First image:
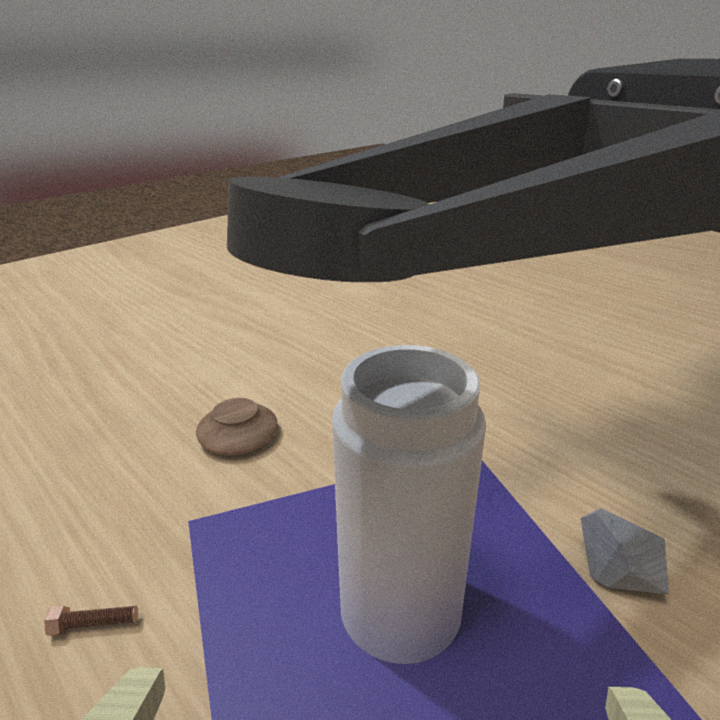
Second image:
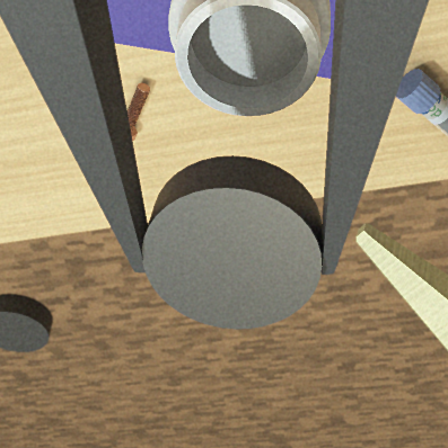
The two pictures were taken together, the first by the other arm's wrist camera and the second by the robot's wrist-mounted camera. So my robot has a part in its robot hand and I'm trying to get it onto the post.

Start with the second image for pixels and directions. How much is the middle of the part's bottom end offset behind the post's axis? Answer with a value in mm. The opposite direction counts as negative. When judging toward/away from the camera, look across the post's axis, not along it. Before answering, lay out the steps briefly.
The second image: leading end at [236, 228], post at [247, 59]
The first image: leading end at [324, 256], post at [409, 376]
Let g be the gap along the axis, d the offset away from the second image's camera, and s the offset to the right in the second image
s ≈ -0.2 mm
In the second image it looks 41.2 mm out along the axis: 0.57 g + 0.82 d = 41.2
In the first image it looks 26.1 mm out along the axis: 0.85 g - 0.28 d - 0.44 s = 26.1
Solving: g = 38.4 mm, d = 23.6 mm
=> 23.6
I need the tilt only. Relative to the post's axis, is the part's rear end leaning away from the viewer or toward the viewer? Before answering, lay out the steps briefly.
Leading end at [236, 228]
10 mm back along its center line: [232, 253]
If it were straight, that would be at [234, 258]
The difference has a component of 4.9 px toward the viewer
At about 2.69 px/mm, that's 4.9 / 2.69 = 1.8 mm
Its rear end leans asin(1.8 / 10) = 10° that way, so its leading end points away from the viewer
=> Toward
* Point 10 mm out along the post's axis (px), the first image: [411, 344]
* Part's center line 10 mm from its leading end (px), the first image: [329, 211]
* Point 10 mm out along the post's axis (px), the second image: [246, 83]
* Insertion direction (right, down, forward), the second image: [0.05, -0.77, 0.63]
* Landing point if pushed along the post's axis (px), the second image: [242, 130]
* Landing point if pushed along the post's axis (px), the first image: [331, 398]
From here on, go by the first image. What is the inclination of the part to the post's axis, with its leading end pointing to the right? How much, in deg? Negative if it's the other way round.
-8
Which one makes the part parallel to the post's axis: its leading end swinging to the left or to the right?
Right
